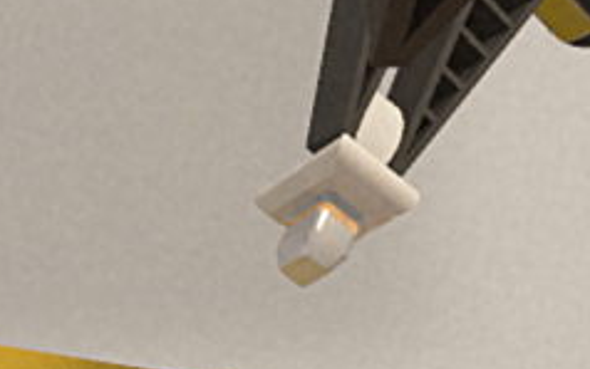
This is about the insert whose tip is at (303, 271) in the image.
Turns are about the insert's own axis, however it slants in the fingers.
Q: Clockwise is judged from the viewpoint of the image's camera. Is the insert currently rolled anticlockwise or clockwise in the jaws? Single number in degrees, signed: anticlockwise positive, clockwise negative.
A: 8

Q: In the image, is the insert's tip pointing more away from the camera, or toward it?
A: toward
